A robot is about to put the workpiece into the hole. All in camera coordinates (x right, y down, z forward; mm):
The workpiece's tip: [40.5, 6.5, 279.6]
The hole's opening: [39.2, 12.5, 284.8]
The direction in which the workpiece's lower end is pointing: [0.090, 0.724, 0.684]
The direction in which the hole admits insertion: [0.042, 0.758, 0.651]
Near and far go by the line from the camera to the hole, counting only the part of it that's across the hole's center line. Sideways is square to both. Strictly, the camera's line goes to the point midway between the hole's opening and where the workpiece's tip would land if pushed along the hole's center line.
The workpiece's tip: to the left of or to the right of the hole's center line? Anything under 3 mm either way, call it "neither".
neither
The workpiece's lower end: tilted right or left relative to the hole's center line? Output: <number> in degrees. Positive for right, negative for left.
2.3
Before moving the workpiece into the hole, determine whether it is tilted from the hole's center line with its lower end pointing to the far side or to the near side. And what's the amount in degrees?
3.1° to the far side
